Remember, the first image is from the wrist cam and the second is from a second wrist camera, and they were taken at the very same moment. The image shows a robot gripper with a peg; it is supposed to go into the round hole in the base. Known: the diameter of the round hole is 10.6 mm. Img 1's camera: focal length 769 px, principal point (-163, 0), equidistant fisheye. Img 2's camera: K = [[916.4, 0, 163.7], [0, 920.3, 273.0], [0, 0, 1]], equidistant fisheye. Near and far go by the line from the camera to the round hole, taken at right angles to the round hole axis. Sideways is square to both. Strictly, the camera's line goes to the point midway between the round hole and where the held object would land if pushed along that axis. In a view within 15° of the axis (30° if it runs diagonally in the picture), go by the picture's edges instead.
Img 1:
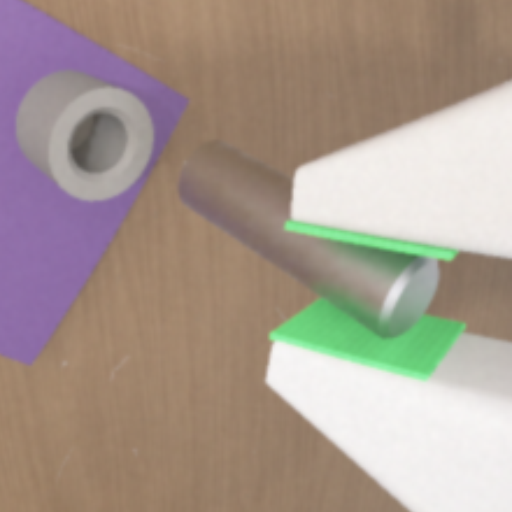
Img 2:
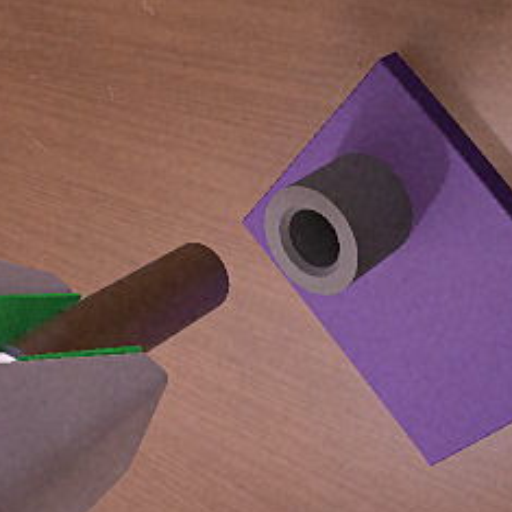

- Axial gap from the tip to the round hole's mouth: 24.1 mm
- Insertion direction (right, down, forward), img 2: [0.71, -0.41, 0.57]

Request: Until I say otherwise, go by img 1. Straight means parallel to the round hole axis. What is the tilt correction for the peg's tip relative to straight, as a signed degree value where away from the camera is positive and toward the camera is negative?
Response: +10°

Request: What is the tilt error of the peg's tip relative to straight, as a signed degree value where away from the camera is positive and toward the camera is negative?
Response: -10°

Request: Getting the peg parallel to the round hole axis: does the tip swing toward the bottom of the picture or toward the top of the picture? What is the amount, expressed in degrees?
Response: Down, 1 deg
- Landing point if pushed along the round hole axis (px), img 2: (303, 213)
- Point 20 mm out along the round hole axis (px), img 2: (229, 293)
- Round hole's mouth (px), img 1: (102, 145)
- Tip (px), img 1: (203, 172)
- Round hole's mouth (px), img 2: (309, 241)

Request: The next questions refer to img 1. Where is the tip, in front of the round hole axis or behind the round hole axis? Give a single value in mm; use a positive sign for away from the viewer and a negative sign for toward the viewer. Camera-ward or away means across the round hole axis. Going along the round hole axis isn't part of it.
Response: 3.0
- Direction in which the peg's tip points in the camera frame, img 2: [0.62, -0.34, 0.71]
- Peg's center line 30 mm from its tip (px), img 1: (359, 266)
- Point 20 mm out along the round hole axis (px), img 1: (160, 181)
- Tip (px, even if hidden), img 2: (203, 274)
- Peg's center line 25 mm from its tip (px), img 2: (89, 341)
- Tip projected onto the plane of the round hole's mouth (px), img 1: (128, 131)
